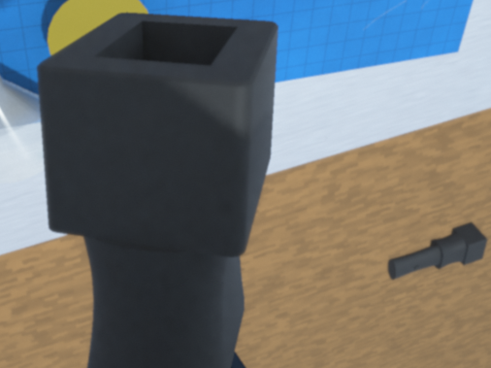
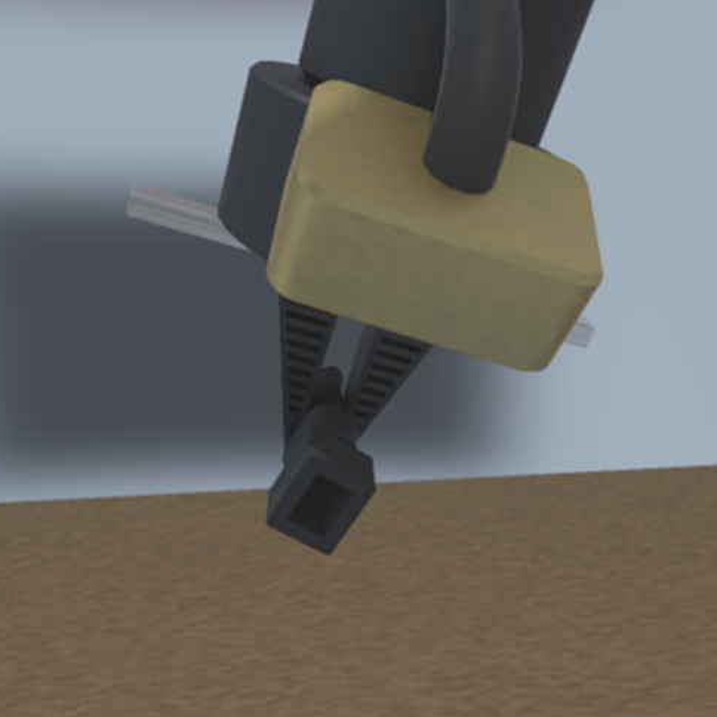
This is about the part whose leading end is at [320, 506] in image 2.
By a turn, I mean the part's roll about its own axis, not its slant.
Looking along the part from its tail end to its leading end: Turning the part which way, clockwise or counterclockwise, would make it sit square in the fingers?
clockwise
